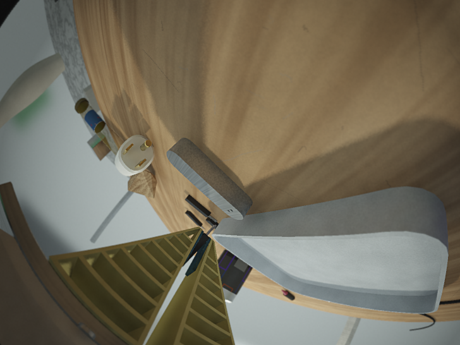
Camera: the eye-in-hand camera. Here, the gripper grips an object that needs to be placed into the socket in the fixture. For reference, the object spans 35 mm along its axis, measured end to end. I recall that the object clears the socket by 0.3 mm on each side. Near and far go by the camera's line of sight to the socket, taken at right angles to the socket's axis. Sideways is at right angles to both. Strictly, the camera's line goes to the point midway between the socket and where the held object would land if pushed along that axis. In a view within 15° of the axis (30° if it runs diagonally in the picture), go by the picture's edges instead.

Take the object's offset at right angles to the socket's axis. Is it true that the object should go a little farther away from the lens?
No

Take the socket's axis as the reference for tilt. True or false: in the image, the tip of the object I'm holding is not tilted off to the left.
True

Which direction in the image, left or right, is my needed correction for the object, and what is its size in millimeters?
Right, 2.4 mm
